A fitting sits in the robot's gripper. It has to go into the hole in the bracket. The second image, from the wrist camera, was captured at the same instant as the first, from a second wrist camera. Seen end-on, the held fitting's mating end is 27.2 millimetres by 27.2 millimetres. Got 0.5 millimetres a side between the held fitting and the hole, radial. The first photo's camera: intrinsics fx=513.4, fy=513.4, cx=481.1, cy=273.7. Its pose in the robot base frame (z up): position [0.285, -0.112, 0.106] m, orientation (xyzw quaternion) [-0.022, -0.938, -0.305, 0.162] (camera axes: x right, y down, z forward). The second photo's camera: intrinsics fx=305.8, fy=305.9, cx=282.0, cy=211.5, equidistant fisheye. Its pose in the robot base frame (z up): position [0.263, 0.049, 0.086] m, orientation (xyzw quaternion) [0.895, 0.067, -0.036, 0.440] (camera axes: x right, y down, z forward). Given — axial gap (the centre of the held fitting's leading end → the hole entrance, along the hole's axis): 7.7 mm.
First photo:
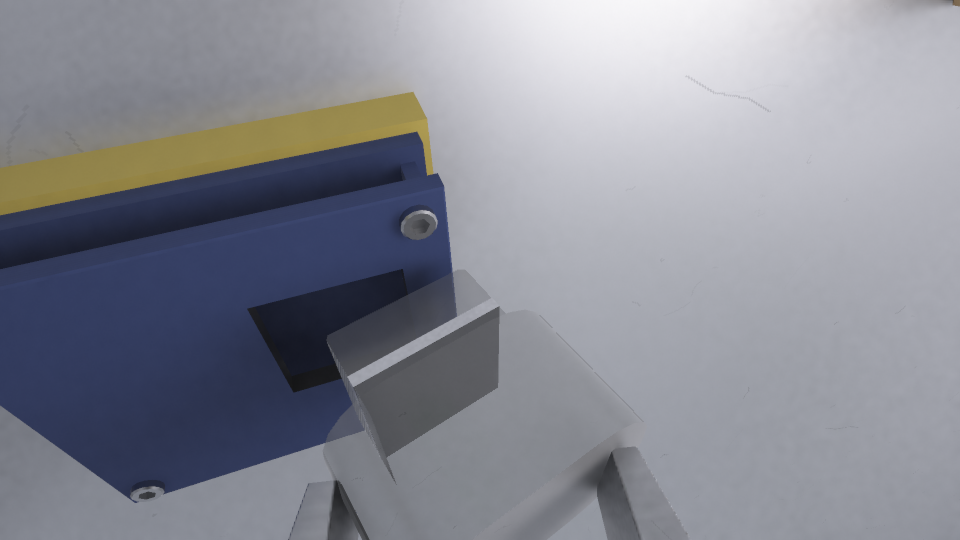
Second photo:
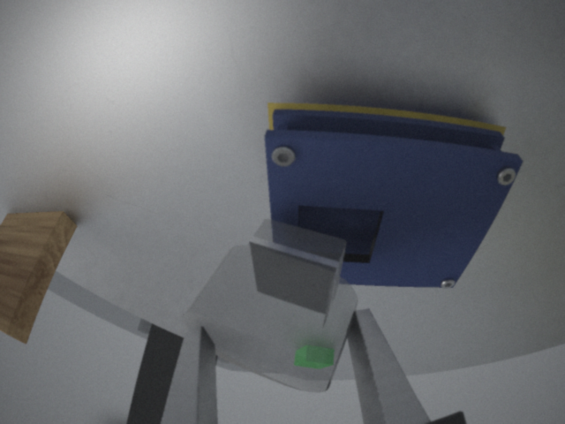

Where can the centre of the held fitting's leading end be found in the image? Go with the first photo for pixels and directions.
[405, 342]

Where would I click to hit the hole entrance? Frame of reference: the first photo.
[344, 335]

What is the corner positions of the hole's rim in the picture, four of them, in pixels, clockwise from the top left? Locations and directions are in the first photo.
[246, 308], [402, 268], [420, 355], [293, 392]

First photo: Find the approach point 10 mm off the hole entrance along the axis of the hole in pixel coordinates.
[352, 374]

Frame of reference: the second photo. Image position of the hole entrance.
[337, 237]

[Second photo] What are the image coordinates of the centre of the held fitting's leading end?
[304, 255]

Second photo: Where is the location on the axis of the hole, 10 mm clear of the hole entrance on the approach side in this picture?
[337, 259]

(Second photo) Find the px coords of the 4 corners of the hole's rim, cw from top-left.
[298, 205], [384, 210], [369, 263], [298, 258]

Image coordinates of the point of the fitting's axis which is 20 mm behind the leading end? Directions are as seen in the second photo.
[281, 301]

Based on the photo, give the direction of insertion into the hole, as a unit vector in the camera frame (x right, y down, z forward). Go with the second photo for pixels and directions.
[0.13, -0.68, 0.72]

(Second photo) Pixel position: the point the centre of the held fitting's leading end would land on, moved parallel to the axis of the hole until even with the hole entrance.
[306, 238]

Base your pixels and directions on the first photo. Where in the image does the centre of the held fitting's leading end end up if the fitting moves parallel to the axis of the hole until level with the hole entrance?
[397, 313]

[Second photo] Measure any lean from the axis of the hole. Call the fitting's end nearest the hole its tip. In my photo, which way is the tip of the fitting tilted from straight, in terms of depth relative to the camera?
Away from the camera

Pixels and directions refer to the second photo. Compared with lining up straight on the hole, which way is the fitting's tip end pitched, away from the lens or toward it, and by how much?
Away from the lens, 2°

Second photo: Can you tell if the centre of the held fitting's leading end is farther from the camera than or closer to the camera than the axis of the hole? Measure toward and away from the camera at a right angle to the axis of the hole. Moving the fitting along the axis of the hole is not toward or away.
Farther

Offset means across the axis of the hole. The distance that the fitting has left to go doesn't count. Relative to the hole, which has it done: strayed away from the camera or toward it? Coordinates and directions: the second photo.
away

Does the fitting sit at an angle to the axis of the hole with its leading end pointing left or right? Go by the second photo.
Right
